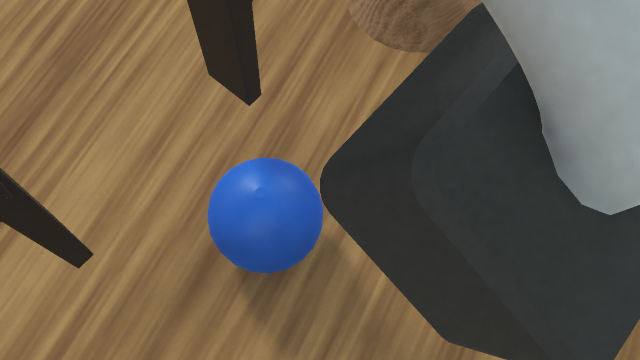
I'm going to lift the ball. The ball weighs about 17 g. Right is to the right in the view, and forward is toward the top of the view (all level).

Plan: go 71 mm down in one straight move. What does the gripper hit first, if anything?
The table
